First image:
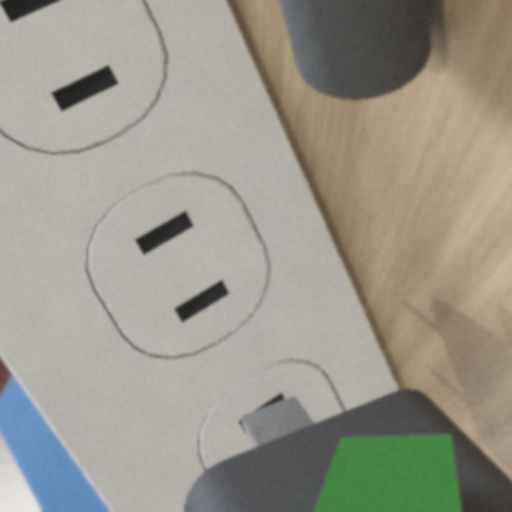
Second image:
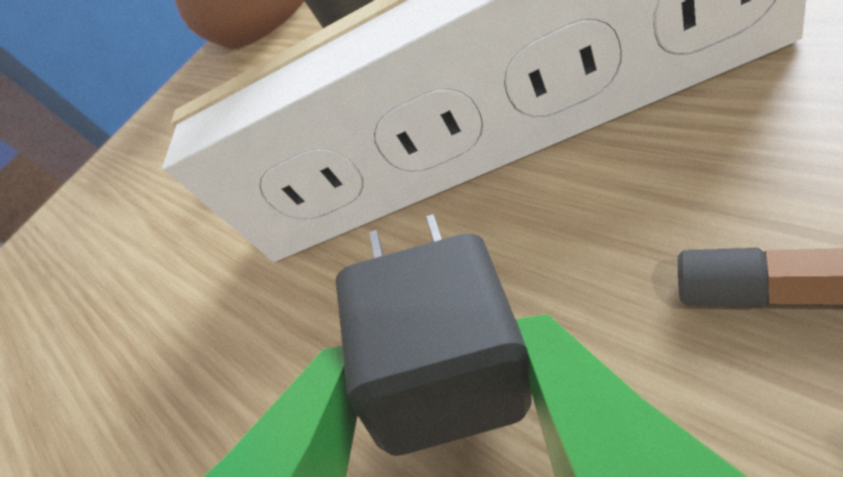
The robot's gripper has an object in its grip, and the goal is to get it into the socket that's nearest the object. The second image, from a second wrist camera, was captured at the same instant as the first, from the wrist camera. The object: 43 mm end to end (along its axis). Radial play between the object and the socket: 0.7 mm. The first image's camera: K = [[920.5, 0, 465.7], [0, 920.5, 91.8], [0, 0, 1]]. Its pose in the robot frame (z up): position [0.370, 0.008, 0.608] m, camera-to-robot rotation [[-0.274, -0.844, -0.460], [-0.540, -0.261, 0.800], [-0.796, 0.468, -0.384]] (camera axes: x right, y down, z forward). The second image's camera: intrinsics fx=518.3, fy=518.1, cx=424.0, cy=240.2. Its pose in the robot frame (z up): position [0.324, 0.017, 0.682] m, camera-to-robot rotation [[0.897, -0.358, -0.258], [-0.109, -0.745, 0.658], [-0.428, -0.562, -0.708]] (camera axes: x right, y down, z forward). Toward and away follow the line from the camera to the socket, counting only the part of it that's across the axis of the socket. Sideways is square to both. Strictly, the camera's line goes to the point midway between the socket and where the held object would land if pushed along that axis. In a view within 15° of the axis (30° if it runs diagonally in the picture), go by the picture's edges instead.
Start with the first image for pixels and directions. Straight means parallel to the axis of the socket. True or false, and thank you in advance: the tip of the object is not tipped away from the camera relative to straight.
False
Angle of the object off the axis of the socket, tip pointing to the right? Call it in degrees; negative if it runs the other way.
+1
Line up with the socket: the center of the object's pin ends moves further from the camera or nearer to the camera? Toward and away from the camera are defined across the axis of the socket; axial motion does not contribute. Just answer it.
Nearer
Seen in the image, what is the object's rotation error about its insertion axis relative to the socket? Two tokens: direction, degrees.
clockwise 16
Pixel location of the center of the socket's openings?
(183, 267)
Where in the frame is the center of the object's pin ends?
(277, 458)
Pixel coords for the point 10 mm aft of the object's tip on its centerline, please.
(306, 506)
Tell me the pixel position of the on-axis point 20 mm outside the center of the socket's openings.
(231, 334)
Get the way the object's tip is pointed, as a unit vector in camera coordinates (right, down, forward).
[-0.49, -0.18, 0.85]
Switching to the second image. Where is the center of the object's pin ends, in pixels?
(404, 232)
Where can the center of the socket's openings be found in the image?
(428, 133)
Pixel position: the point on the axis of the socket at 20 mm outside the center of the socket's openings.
(438, 184)
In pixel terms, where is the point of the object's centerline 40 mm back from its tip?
(445, 395)
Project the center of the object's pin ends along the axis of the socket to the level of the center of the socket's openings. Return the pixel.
(393, 139)
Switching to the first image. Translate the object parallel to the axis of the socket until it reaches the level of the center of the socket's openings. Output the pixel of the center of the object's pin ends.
(190, 325)
